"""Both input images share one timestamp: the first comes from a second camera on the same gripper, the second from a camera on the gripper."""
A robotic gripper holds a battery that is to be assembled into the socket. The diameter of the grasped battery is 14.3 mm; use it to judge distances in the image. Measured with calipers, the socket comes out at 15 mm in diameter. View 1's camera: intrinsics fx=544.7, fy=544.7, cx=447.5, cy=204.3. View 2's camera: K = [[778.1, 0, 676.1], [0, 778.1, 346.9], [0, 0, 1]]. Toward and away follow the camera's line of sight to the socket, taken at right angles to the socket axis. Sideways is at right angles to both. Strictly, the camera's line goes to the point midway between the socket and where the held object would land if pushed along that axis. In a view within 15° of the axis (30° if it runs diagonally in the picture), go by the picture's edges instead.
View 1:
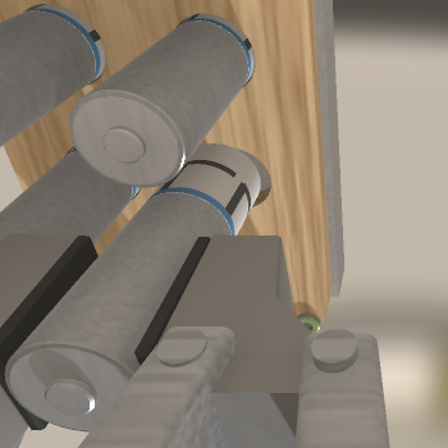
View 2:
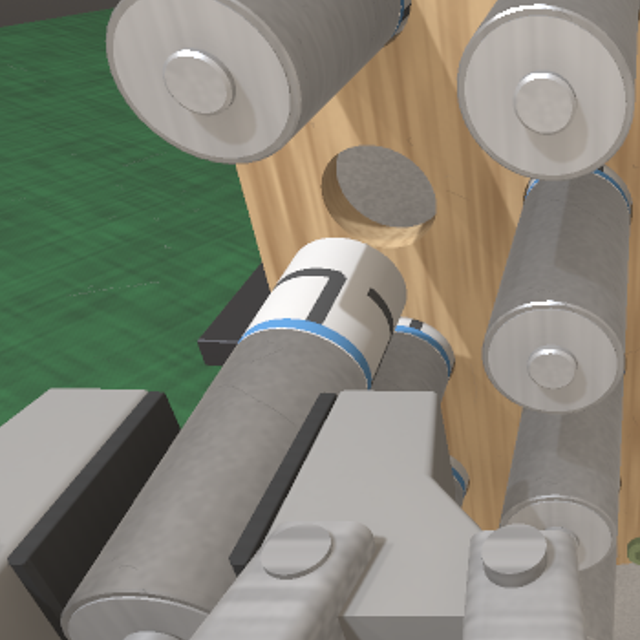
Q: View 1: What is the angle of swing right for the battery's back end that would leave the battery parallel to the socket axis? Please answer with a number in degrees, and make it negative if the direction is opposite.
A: 2
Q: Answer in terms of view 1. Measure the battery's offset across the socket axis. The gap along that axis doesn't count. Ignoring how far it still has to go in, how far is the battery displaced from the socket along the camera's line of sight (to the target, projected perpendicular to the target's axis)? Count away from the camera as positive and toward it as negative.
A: -7 mm
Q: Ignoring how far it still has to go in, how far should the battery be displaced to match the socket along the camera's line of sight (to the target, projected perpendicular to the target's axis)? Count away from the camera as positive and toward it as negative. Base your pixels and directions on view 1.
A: +7 mm
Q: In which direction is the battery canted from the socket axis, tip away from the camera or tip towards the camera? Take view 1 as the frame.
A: Away
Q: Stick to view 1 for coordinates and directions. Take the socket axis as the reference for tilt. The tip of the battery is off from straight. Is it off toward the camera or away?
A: away
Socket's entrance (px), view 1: (234, 179)
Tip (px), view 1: (222, 177)
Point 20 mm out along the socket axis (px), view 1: (202, 236)
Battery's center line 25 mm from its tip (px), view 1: (168, 256)
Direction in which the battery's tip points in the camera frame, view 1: [-0.04, -0.51, 0.86]
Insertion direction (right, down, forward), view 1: [-0.03, -0.55, 0.83]
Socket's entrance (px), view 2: (379, 198)
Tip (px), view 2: (350, 283)
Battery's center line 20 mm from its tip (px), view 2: (295, 388)
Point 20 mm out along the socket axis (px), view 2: (330, 274)
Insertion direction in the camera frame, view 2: [-0.03, -0.59, 0.81]
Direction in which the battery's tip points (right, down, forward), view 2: [-0.03, -0.63, 0.77]
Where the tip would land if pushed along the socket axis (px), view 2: (374, 243)
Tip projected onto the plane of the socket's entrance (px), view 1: (238, 150)
